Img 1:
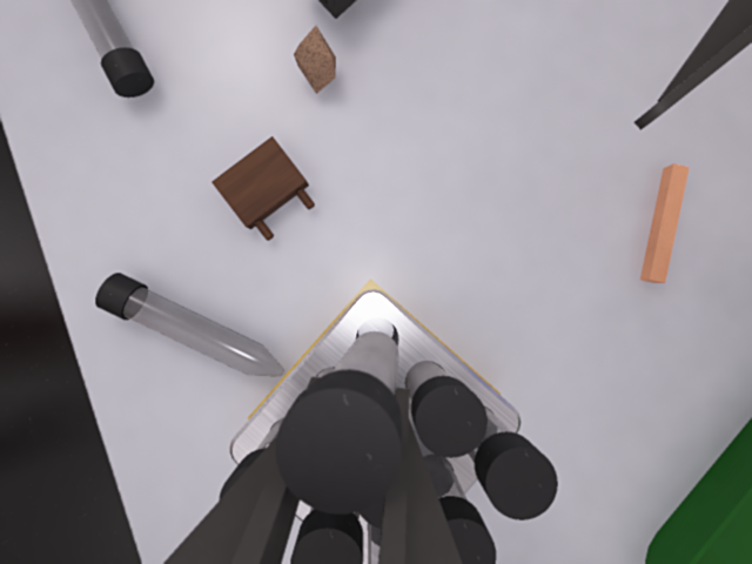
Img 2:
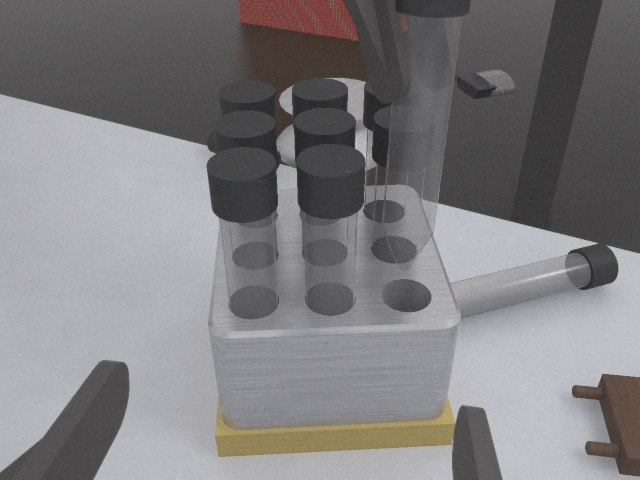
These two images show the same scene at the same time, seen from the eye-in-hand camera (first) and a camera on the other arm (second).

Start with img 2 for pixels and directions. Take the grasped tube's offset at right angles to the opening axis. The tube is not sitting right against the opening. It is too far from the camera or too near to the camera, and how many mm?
Too far from the camera, by 1.5 mm.

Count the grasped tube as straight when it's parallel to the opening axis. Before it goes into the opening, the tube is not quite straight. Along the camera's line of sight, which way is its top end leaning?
Away from the camera

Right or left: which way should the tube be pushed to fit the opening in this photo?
It should be pushed to the right.

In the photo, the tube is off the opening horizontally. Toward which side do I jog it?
The right side

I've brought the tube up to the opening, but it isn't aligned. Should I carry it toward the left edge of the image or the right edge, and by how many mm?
The right edge, 1.7 mm
